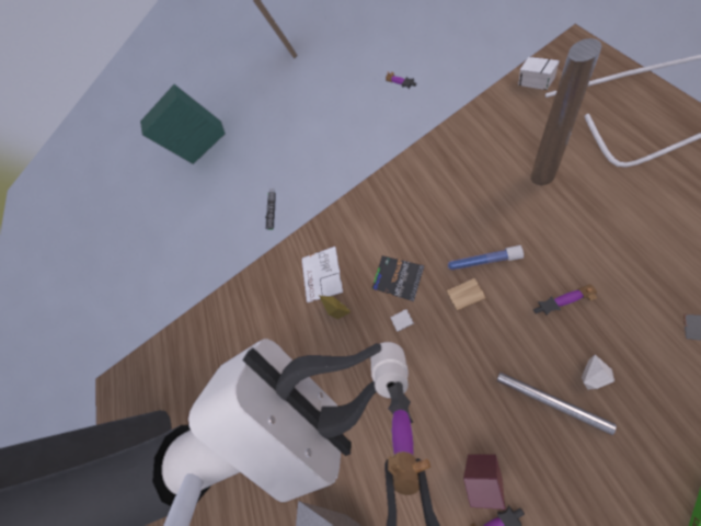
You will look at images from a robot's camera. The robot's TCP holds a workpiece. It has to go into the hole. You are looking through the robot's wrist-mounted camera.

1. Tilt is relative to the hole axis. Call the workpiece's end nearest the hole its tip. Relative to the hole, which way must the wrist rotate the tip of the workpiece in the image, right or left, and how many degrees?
Left, 4 degrees
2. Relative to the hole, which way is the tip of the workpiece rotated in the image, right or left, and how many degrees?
Right, 4 degrees
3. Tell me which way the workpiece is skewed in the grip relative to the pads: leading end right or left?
Right
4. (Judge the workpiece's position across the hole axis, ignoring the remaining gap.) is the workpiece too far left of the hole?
no
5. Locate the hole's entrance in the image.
(391, 385)
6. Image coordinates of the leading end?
(398, 384)
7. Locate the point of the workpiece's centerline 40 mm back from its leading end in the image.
(404, 460)
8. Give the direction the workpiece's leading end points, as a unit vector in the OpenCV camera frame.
[0.10, -0.36, 0.93]
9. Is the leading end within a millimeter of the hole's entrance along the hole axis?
Yes
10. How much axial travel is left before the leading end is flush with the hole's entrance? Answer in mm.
0.6 mm
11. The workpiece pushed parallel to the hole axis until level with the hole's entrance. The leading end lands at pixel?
(398, 383)
